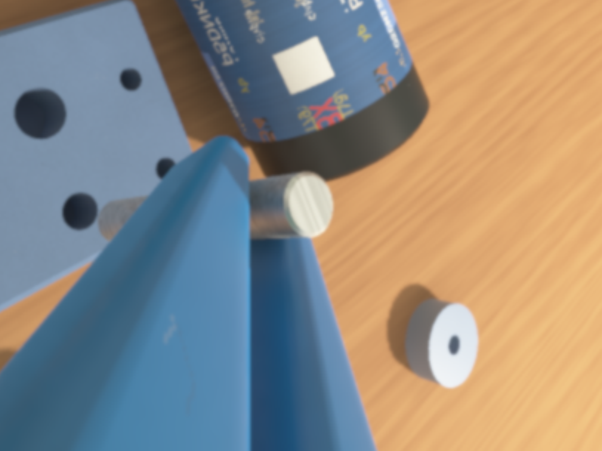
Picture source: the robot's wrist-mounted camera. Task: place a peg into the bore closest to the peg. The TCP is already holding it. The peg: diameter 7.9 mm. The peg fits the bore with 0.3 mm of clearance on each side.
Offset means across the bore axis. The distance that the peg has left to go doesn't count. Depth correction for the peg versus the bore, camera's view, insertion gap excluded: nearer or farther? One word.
farther
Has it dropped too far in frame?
Yes
